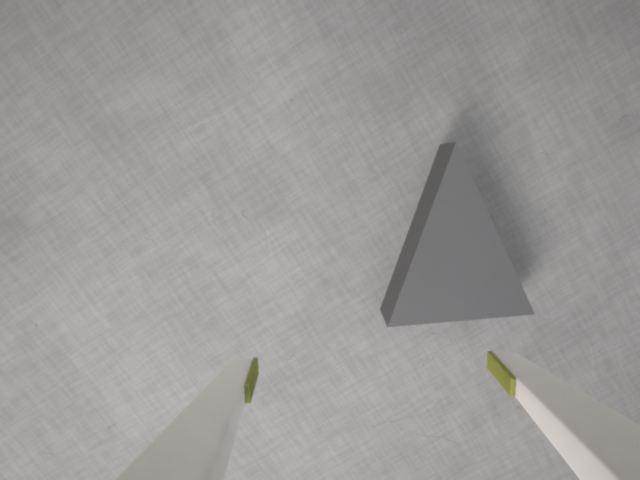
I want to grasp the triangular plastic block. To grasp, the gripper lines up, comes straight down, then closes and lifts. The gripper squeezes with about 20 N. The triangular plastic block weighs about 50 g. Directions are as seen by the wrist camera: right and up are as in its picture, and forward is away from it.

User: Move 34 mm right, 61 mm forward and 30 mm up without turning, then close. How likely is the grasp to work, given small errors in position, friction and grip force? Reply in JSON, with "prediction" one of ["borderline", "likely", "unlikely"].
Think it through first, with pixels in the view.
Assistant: Open fingertips: [352, 260] and [507, 255]
Their height above the table: 8 mm
Way in: clear.
The fingers overlap it by 15 mm from their tips.
Width at the pads: 44 mm
Once gripped, the pads press on it about 25° from head-on.
Weight: about 50 g
Center of mass: [451, 258], 1 mm horizontally from the middle of where it's gripped
The pads can hold that.
Answer: {"prediction": "likely"}
